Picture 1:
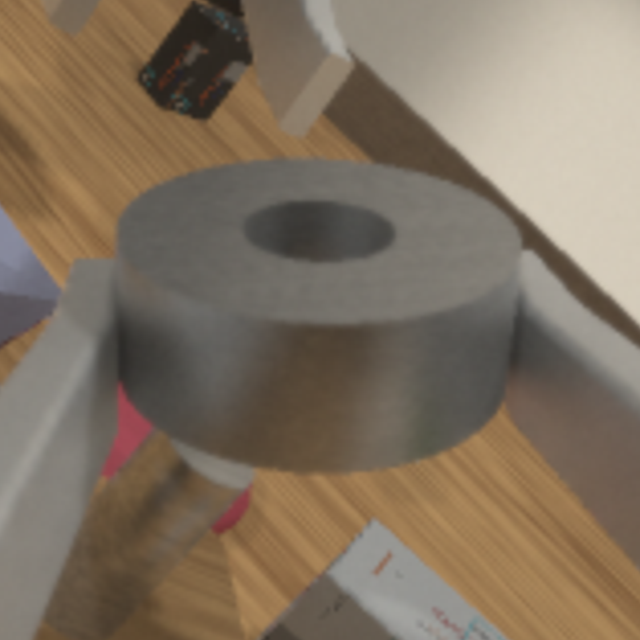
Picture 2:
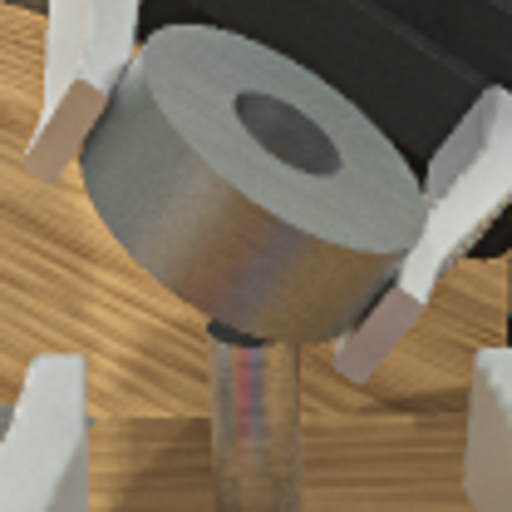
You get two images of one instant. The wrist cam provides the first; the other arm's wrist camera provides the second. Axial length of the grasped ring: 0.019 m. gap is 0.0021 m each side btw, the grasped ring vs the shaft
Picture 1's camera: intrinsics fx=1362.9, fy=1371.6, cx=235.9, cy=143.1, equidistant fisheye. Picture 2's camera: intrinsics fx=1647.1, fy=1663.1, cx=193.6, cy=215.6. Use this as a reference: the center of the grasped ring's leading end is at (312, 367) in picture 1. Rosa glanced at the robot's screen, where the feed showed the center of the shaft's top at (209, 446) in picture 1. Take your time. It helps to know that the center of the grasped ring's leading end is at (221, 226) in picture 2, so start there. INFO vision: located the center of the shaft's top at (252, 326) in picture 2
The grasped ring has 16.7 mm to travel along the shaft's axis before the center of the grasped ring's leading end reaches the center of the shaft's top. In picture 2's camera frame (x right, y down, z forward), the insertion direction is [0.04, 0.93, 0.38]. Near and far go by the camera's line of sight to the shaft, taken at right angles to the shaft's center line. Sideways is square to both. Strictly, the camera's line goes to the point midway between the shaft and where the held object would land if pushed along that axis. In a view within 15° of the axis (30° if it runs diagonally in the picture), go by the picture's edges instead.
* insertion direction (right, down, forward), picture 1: [-0.59, 0.76, 0.29]
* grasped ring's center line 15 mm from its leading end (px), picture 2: (274, 152)
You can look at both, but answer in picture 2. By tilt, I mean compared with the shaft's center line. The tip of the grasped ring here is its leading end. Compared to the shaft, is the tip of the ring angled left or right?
Left.
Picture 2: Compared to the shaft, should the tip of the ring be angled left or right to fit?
Right.
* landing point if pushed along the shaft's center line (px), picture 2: (225, 327)
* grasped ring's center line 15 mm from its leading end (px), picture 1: (317, 258)
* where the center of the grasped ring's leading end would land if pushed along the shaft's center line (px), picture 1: (235, 456)
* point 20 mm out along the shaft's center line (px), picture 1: (303, 336)
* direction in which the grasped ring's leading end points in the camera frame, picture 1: [-0.02, 0.94, 0.34]
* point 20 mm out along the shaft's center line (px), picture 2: (248, 204)
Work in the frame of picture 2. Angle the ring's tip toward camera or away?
toward
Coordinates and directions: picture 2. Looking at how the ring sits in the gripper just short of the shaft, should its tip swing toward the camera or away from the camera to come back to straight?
Its tip should swing 11.0° toward the camera.
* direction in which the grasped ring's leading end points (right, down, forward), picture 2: [-0.51, 0.72, 0.47]
